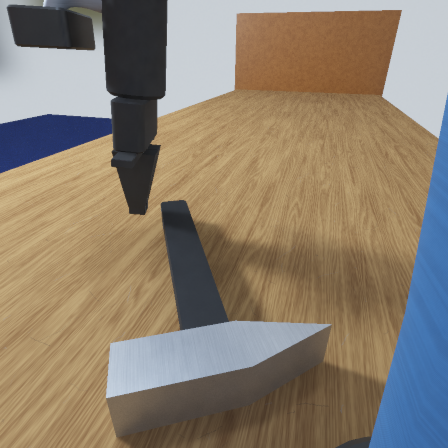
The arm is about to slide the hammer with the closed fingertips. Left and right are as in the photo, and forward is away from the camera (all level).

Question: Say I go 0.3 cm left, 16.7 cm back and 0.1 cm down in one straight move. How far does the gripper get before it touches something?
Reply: All the way
